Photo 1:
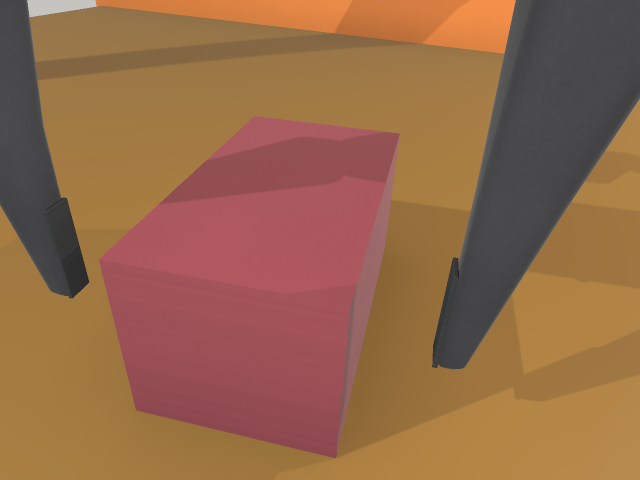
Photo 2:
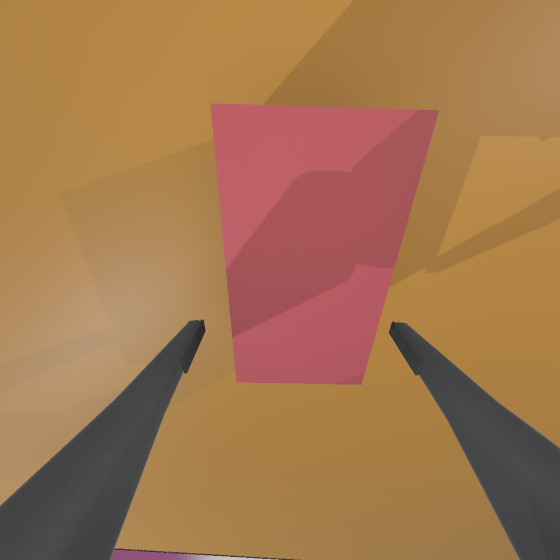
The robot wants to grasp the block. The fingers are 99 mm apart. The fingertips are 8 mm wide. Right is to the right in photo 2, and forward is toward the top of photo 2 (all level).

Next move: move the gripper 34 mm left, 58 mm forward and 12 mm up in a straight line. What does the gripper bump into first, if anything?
The block
